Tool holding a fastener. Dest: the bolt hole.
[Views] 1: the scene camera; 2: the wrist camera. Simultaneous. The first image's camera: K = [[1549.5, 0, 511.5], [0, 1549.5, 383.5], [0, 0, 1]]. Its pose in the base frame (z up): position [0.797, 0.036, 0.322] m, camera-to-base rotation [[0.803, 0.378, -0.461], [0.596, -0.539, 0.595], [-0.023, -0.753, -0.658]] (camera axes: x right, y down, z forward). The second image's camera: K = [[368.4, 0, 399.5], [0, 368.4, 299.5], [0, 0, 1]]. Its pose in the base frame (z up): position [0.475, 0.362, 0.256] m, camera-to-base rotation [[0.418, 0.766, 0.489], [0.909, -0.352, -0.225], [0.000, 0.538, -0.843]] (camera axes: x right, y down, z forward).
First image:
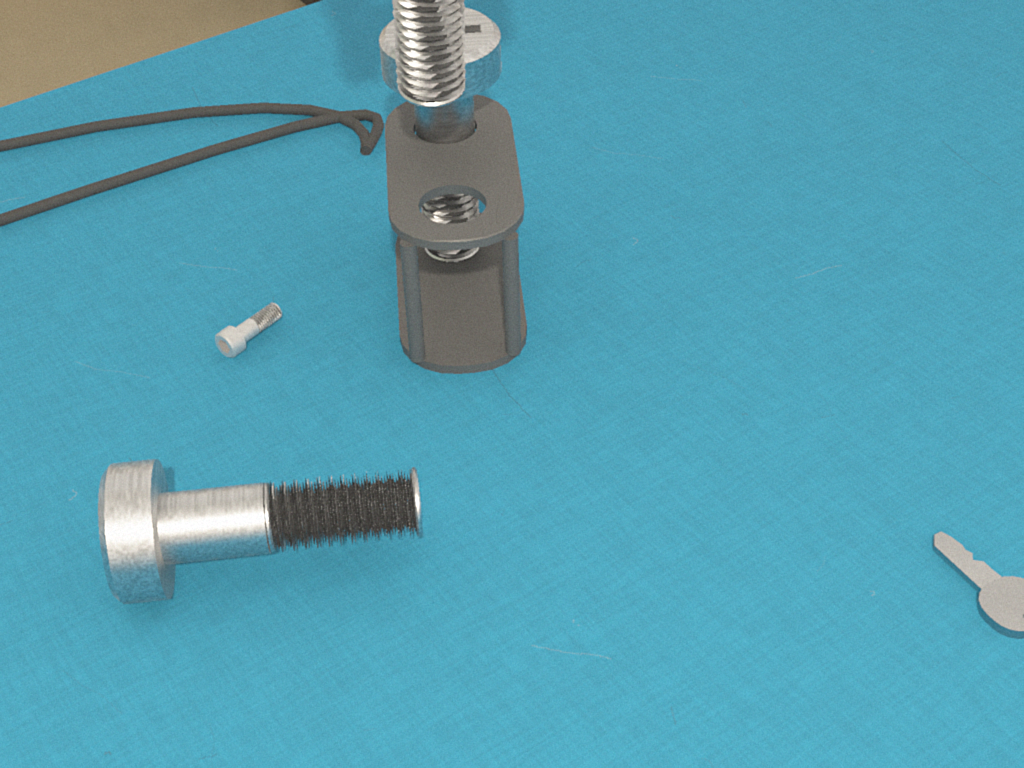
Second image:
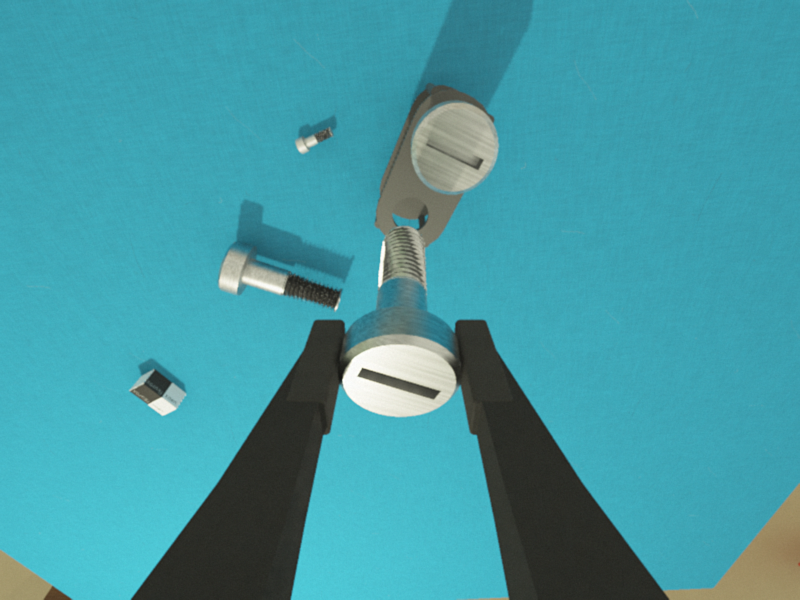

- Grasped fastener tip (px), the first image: (431, 88)
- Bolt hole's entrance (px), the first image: (452, 203)
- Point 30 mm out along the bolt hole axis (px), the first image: (447, 118)
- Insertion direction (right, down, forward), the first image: [0.02, 0.75, 0.66]
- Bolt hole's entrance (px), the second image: (410, 215)
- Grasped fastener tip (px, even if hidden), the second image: (403, 243)
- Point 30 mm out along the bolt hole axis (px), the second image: (411, 235)
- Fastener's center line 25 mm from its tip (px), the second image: (402, 273)
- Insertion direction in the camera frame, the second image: [0.00, -0.54, 0.84]
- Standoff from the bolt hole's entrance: 41.2 mm
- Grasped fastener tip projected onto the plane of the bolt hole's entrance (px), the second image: (403, 213)
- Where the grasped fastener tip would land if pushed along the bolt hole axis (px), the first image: (439, 206)

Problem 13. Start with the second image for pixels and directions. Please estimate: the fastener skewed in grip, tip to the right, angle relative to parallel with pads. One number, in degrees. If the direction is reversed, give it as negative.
+1

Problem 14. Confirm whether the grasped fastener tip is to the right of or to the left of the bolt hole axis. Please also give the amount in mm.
4.1 mm left

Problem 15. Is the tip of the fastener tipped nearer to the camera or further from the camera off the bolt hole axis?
Nearer

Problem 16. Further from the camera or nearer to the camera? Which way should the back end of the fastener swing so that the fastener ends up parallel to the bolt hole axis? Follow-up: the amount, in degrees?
6° nearer

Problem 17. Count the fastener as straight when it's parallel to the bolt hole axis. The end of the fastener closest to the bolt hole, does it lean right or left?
It leans right.

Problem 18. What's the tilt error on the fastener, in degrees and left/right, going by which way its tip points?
2° right

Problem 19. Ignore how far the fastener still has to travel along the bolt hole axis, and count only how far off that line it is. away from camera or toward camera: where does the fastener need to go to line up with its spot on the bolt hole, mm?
away from camera, 1.0 mm

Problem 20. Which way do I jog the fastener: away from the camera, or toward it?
away
